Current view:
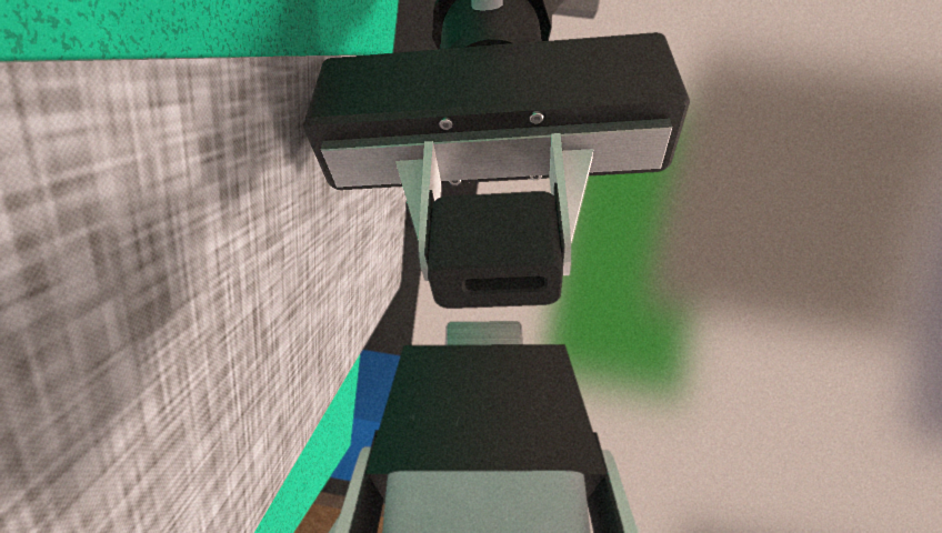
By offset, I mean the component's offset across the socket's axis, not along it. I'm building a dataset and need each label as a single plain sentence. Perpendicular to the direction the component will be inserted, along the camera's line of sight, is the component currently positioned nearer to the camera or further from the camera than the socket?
It is positioned further from the camera.
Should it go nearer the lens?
Yes
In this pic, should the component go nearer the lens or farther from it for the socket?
Nearer
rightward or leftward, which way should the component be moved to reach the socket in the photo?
rightward
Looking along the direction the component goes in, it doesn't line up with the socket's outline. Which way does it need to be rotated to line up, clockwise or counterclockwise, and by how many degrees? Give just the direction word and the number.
counterclockwise 4
